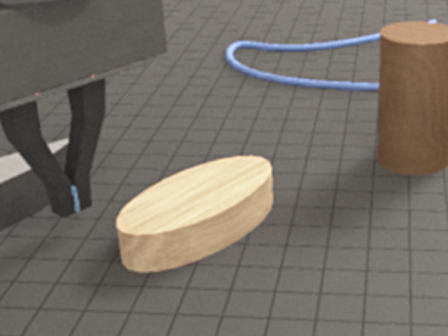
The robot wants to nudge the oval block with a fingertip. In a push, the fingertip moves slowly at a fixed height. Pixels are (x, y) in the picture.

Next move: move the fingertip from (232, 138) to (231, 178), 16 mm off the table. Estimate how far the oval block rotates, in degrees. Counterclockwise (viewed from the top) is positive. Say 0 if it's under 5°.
-8
